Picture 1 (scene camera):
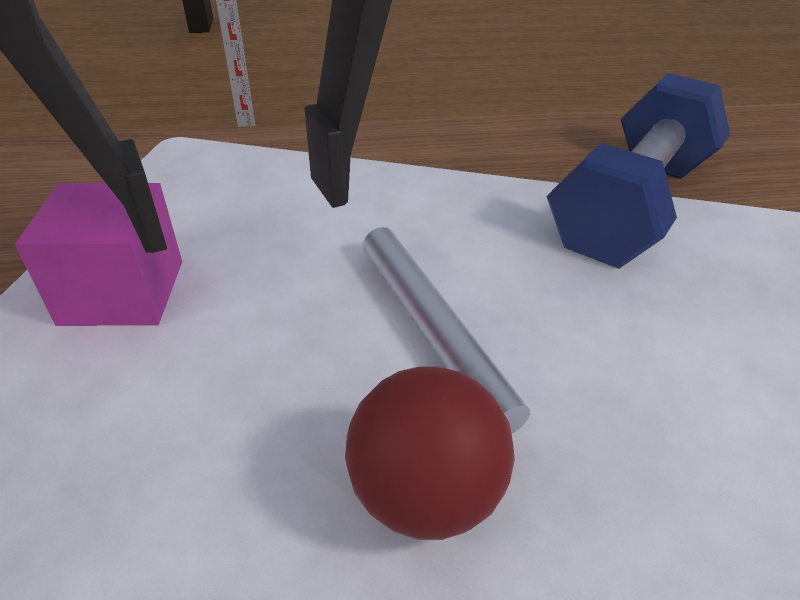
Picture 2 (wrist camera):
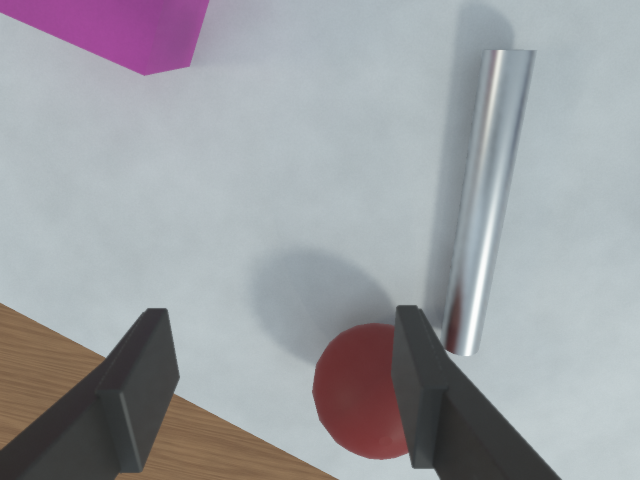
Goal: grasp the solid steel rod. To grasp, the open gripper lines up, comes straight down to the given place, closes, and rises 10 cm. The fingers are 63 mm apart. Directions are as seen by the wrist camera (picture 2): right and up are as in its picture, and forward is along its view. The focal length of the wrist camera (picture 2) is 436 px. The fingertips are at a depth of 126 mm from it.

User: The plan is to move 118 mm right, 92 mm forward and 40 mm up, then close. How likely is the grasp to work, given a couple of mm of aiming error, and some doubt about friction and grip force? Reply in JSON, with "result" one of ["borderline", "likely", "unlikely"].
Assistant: {"result": "unlikely"}
